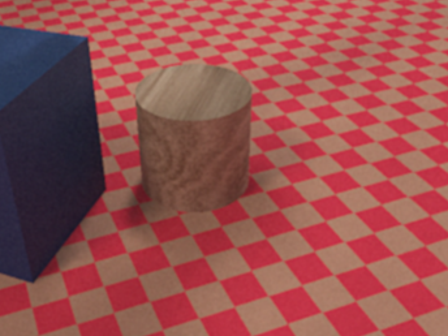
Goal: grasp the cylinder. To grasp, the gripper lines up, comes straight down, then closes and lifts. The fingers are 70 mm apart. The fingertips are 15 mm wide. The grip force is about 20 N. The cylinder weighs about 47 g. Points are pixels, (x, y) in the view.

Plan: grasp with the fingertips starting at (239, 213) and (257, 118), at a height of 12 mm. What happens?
It slips out as the fingers close.
